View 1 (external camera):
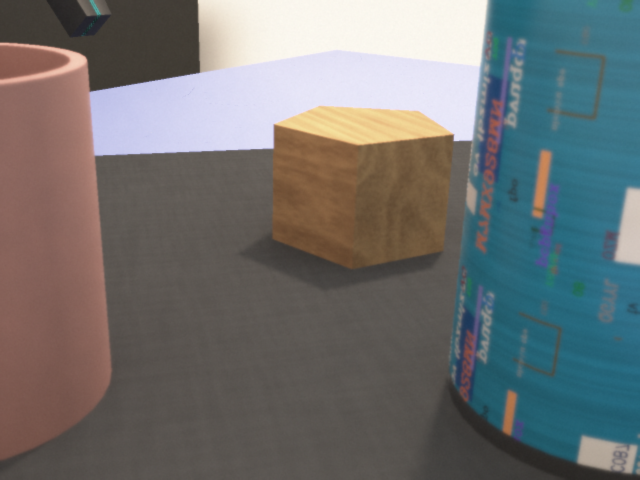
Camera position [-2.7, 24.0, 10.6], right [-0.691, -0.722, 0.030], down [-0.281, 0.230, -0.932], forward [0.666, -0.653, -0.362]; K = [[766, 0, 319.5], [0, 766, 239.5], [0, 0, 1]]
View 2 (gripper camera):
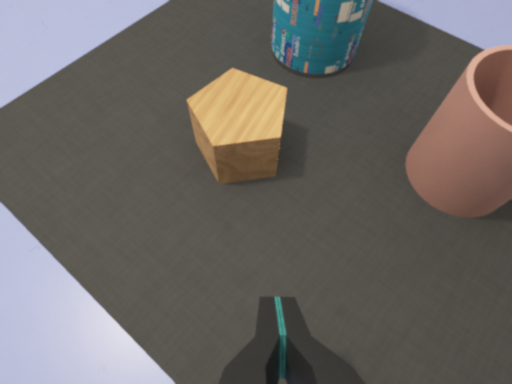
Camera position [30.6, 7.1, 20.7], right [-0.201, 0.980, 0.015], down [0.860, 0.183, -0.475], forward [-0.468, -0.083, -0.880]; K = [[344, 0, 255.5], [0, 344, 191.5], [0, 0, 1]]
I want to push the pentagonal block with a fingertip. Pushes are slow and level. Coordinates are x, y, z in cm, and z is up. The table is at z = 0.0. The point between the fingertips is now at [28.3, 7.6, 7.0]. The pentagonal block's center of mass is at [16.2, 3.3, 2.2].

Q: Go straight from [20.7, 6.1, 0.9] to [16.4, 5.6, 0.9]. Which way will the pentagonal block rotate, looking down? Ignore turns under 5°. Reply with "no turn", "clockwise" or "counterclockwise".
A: counterclockwise
